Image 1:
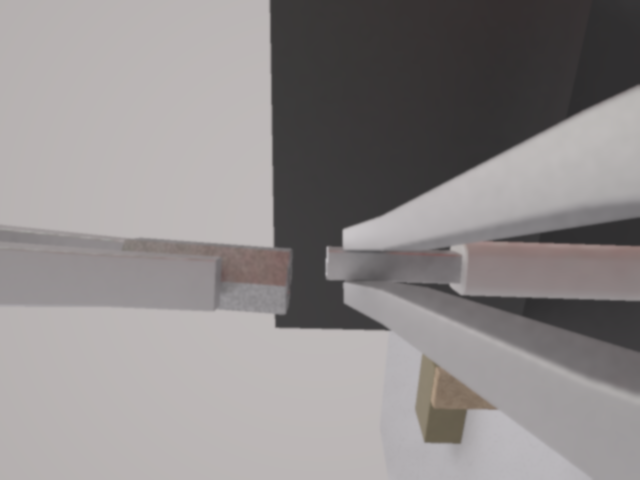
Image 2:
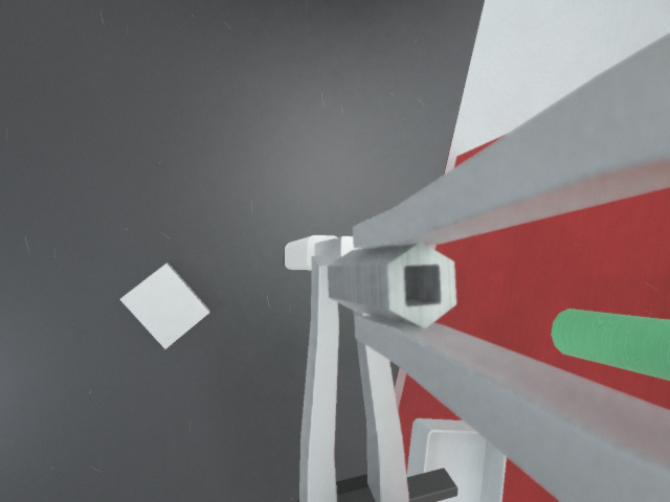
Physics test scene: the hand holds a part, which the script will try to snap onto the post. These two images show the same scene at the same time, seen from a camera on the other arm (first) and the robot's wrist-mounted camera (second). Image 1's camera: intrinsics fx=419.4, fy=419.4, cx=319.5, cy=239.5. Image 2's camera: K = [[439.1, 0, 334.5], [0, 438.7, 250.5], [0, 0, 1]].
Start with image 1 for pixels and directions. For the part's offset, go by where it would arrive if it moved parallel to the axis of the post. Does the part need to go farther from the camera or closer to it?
Farther from the camera, by 10.3 mm.

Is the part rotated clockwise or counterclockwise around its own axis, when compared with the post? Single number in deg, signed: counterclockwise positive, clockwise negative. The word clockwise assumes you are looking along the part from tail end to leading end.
+4

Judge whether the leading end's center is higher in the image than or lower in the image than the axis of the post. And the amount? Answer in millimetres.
Lower, 6.0 mm

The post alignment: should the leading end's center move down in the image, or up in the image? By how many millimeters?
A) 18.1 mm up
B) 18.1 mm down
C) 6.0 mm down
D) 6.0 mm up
D

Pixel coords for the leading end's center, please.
[289, 280]

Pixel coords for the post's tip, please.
[326, 262]

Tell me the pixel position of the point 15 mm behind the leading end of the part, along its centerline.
[239, 276]

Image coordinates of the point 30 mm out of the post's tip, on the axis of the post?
[235, 259]

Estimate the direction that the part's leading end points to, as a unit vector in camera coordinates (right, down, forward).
[1.00, 0.07, 0.00]

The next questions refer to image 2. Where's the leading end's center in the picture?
[353, 280]

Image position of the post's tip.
[353, 249]

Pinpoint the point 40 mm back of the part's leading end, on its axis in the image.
[408, 284]

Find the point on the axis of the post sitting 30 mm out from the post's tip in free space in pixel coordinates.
[384, 245]

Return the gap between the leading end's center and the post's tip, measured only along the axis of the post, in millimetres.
11.4 mm

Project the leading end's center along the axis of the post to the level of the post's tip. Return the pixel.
[343, 279]

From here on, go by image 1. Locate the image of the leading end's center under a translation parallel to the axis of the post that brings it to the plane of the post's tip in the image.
[327, 281]

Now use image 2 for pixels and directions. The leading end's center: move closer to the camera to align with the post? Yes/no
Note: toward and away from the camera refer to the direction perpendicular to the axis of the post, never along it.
No

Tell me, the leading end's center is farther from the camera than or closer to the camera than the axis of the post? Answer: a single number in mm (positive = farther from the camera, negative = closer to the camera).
-4.2

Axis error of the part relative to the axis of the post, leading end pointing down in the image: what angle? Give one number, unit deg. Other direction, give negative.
0
